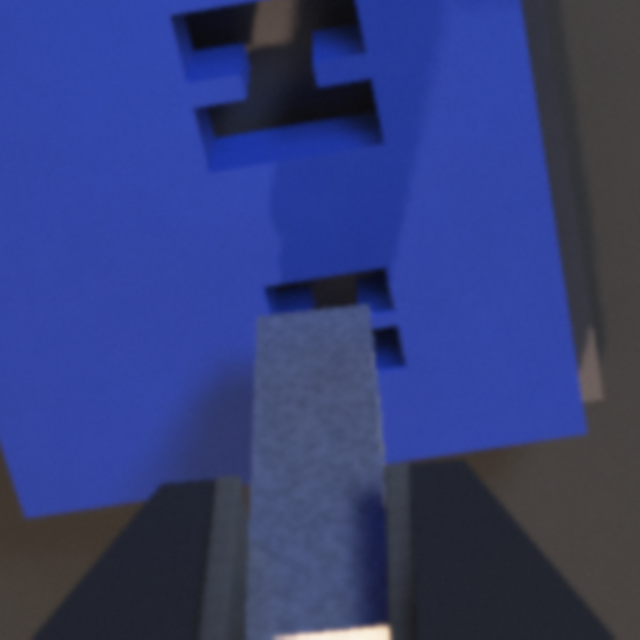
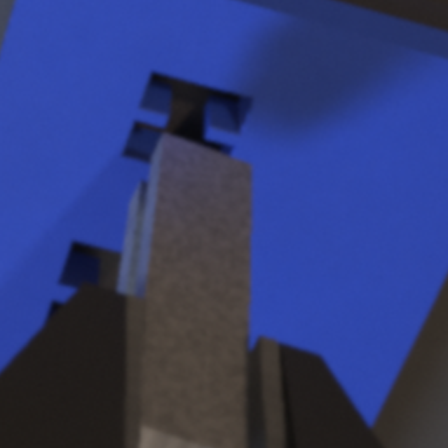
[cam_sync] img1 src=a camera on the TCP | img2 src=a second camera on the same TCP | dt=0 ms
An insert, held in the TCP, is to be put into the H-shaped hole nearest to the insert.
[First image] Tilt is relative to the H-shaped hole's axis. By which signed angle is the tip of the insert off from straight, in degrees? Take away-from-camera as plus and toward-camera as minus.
+2°

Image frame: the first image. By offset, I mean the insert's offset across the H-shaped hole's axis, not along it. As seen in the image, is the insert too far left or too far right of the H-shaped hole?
Too far left

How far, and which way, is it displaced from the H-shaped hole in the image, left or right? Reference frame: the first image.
1 mm left

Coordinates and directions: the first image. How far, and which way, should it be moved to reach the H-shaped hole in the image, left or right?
1 mm right

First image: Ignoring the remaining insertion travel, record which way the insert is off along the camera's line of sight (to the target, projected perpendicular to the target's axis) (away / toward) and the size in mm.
Toward, 2 mm

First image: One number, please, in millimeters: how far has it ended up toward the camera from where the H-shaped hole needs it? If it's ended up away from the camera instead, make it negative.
+2 mm

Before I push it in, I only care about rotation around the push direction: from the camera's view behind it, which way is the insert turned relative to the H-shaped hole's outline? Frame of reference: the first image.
Clockwise

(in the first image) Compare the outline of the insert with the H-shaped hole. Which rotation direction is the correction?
Counterclockwise
